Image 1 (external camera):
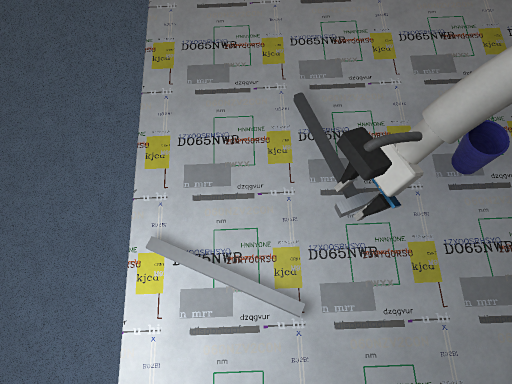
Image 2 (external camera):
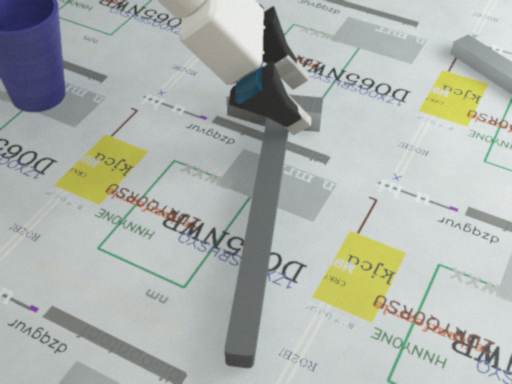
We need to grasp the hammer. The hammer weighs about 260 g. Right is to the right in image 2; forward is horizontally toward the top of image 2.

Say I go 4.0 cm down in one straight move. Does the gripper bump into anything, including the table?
Yes.
